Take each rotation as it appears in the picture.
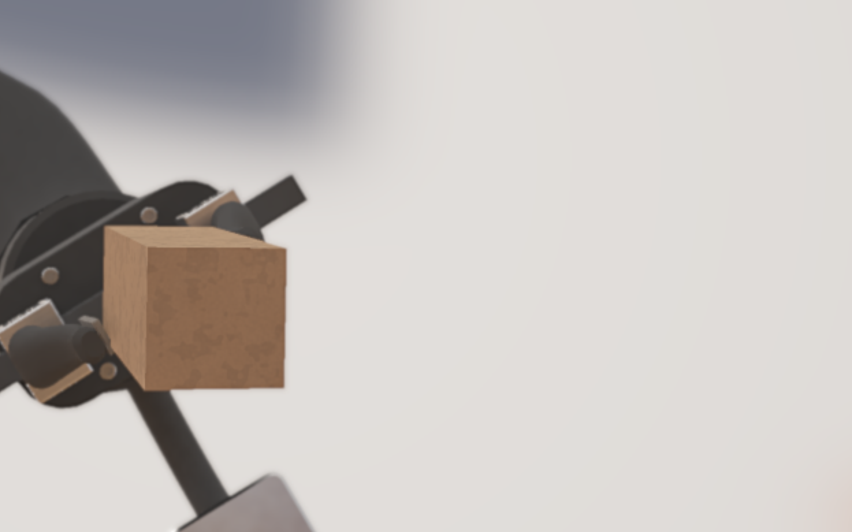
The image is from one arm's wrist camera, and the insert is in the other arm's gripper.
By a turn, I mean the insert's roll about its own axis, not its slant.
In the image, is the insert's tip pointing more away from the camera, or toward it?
toward
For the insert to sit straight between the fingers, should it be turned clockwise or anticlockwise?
anticlockwise
